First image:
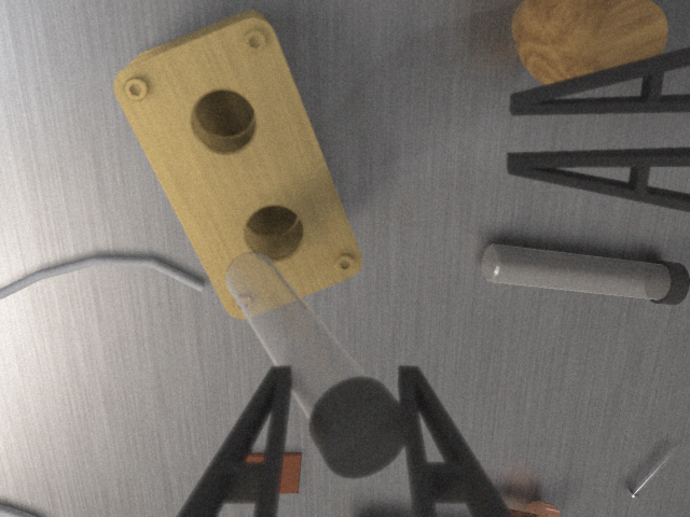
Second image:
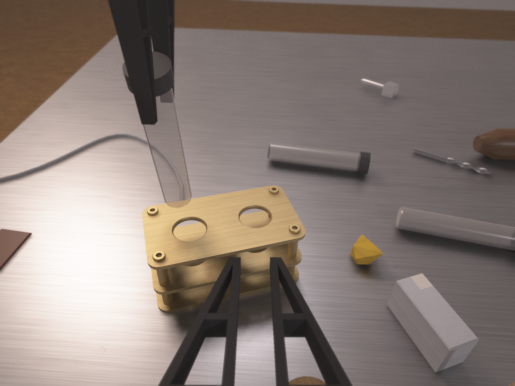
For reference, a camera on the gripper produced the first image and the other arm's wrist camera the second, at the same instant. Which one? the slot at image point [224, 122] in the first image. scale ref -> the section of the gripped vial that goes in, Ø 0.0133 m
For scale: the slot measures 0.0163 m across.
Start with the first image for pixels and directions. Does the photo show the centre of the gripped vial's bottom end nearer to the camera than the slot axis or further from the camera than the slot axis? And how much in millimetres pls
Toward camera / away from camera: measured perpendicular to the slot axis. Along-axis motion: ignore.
37.4 mm further
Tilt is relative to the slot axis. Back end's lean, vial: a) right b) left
a
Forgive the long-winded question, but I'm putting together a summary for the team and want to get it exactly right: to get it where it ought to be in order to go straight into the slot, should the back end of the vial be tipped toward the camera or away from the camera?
Away
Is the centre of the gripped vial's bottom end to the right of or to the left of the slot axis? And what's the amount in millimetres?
5.8 mm right
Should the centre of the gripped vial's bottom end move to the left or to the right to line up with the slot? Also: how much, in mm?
5.8 mm left
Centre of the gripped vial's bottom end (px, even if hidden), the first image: [249, 274]
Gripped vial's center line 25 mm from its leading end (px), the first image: [278, 314]
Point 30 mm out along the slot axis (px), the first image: [223, 150]
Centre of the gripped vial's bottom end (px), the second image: [178, 197]
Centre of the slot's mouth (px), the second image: [255, 216]
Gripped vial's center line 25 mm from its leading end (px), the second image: [170, 163]
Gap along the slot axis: 13.1 mm
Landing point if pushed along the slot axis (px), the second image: [180, 217]
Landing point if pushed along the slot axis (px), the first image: [248, 254]
